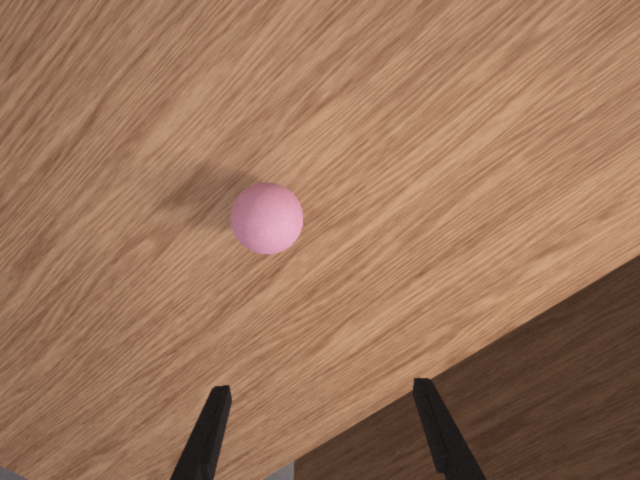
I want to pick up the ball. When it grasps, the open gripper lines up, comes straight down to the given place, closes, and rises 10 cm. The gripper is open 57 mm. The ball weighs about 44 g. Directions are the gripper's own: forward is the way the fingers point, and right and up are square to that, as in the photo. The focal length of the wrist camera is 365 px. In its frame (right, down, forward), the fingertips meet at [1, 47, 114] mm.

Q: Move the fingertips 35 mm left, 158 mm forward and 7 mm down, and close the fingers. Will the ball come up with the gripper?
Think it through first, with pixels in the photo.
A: Open fingertips: [227, 222] and [307, 219]
Their height above the table: 30 mm
Way in: clear.
The fingers overlap it by 22 mm from their tips.
Width at the pads: 50 mm
Once gripped, the pads press on it about 10° from head-on.
Weight: about 44 g
Center of mass: [267, 218], 1 mm horizontally from the middle of where it's gripped
The pads can hold that.
Answer: Yes
